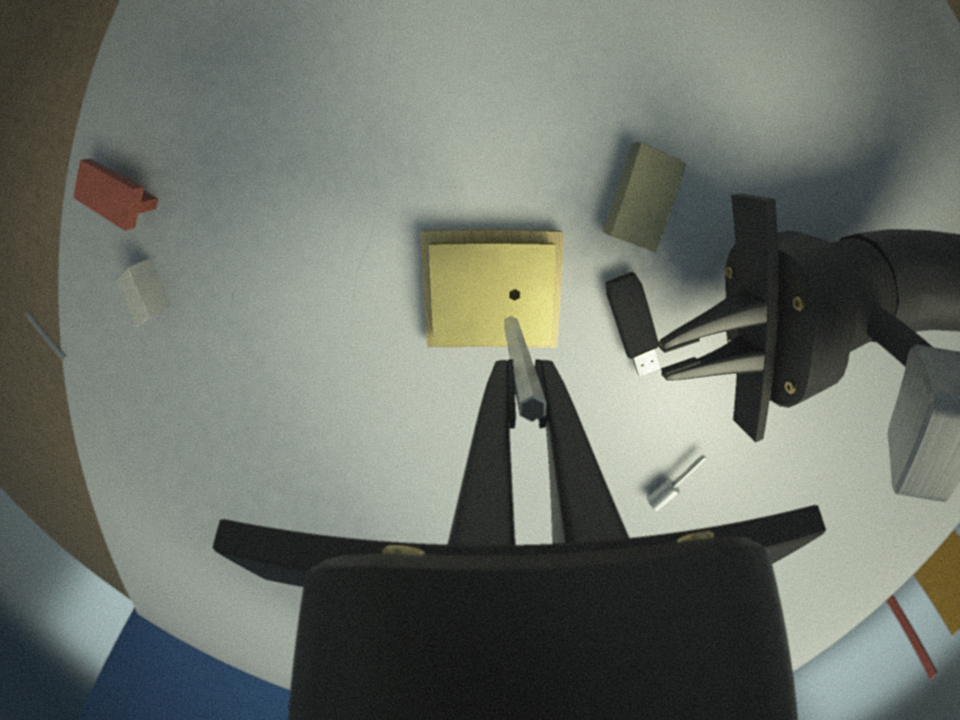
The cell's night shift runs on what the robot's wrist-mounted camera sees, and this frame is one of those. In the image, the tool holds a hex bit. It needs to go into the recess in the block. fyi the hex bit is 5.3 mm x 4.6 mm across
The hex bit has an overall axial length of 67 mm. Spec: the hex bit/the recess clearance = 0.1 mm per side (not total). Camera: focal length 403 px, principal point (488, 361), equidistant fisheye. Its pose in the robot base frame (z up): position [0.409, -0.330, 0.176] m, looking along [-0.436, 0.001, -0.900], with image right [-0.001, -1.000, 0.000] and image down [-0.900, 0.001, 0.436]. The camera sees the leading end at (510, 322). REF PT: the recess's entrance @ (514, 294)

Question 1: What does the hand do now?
Swing the hex bit's rear end 7 degrees away from the camera, pivoting on its leading end. Move the hex bit 3.3 mm right and 1.4 mm away from the camera. Then guide it straight in.

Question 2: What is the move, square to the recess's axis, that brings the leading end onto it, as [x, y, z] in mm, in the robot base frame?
[-0.8, -3.5, 0.0]

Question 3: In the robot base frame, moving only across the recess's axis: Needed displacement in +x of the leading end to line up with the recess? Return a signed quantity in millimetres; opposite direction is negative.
-0.8

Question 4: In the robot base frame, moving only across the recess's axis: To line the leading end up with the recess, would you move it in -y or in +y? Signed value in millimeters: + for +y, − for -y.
-3.5

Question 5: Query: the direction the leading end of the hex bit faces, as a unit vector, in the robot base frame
[-0.13, 0.00, -0.99]

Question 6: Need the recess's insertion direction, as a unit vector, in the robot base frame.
[0.00, 0.00, -1.00]
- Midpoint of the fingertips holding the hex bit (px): (523, 364)
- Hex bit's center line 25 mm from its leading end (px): (516, 343)
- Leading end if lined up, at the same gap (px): (521, 325)
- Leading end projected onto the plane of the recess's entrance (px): (506, 293)
